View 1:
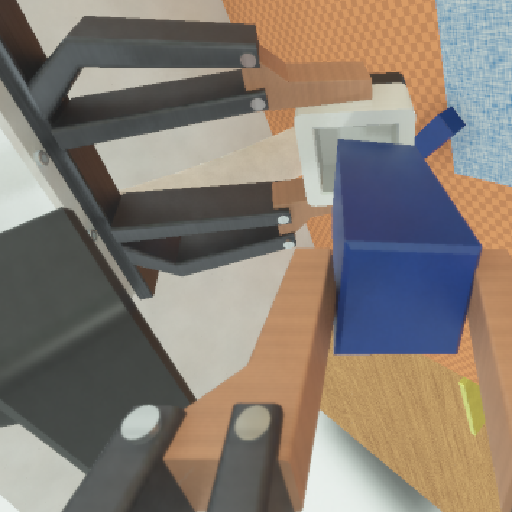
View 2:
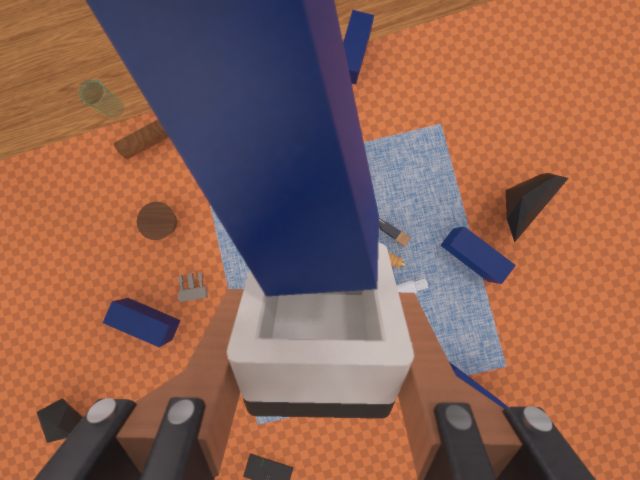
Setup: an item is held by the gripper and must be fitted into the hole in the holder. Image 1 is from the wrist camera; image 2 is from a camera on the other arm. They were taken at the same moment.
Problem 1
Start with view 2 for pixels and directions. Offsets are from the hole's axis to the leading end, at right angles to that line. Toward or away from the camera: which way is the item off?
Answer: Away from the camera

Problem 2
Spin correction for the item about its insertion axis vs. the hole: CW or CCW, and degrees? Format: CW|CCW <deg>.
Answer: CCW 9

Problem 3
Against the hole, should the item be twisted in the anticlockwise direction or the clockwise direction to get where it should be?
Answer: anticlockwise

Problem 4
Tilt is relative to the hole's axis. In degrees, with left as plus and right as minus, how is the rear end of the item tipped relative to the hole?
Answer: +18°

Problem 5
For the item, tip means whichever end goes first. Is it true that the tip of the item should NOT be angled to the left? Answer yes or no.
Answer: no

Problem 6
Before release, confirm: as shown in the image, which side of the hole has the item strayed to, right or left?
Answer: Right

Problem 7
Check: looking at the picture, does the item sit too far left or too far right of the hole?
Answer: Too far right

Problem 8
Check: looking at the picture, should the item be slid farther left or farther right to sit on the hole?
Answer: Farther left

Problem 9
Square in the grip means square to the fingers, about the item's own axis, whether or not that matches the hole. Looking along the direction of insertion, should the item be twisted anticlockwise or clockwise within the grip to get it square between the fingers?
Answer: anticlockwise
